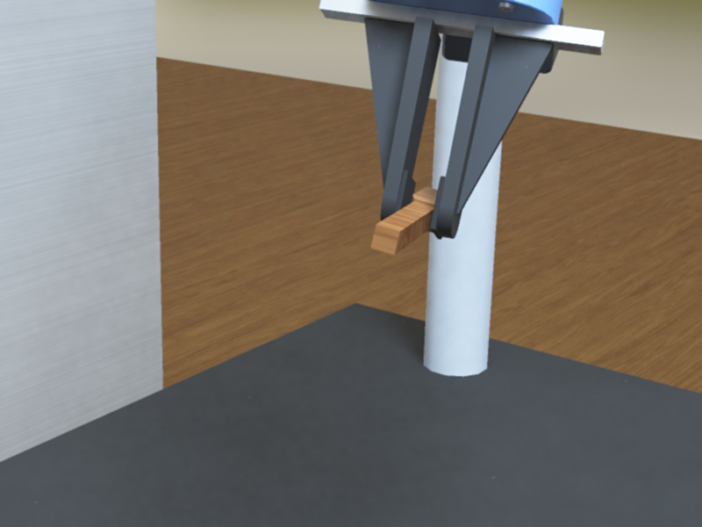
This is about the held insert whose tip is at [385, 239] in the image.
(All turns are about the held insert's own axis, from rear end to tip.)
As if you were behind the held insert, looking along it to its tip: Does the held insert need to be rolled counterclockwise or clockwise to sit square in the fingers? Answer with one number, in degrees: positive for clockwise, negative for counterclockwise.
+6
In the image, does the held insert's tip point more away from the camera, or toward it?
Toward
